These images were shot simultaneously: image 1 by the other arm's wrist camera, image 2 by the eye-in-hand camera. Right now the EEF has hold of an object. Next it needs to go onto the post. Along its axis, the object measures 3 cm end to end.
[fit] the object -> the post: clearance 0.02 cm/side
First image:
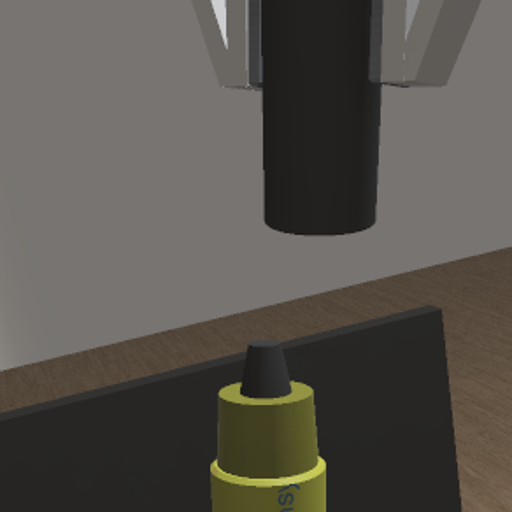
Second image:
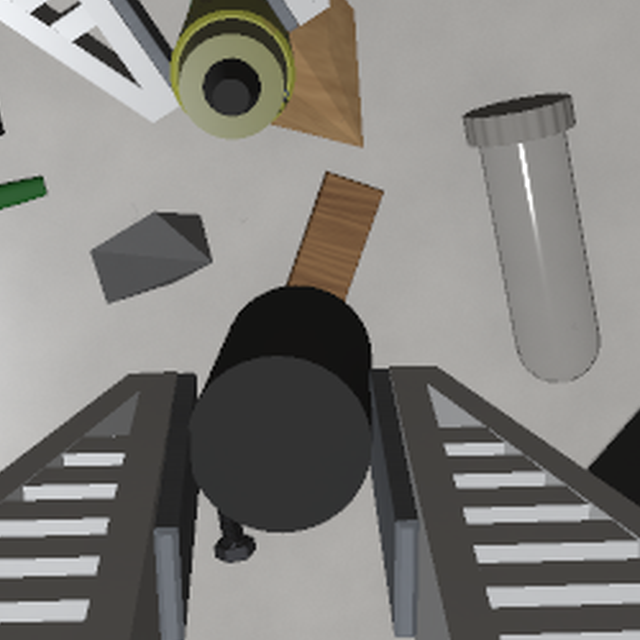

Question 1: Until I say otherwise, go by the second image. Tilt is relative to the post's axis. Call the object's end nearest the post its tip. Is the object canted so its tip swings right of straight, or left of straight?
Right
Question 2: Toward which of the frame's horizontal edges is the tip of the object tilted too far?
Toward the bottom edge
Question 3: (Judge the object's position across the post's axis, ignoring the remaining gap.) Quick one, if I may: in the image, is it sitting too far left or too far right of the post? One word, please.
right
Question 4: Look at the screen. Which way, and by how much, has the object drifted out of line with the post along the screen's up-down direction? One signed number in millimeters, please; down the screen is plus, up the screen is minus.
+25.5 mm
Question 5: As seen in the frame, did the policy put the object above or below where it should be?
Below
